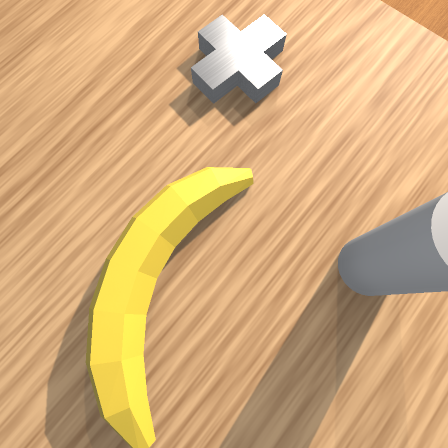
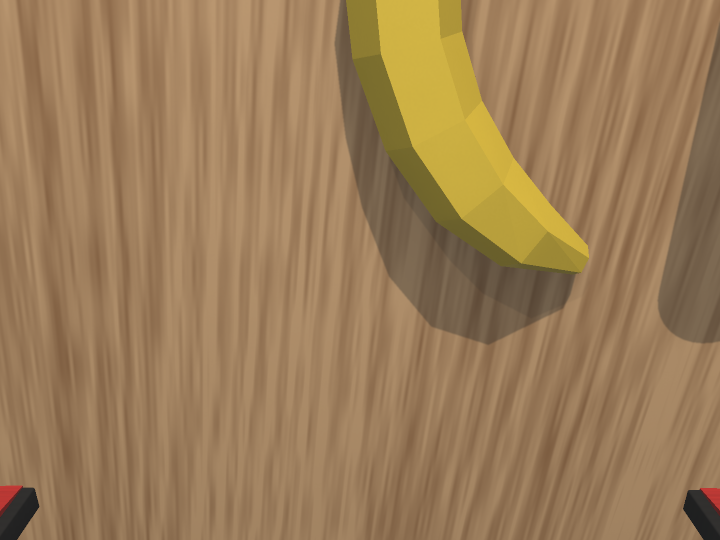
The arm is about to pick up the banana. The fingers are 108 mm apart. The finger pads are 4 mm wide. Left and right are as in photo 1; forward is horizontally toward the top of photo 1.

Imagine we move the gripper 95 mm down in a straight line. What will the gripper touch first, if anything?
Nothing
